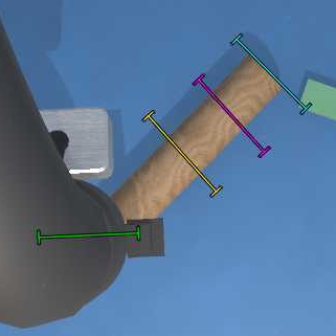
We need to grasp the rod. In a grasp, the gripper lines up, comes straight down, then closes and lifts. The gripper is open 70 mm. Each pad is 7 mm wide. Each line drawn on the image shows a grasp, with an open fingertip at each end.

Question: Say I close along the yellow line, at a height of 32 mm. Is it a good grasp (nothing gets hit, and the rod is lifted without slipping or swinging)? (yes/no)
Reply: no
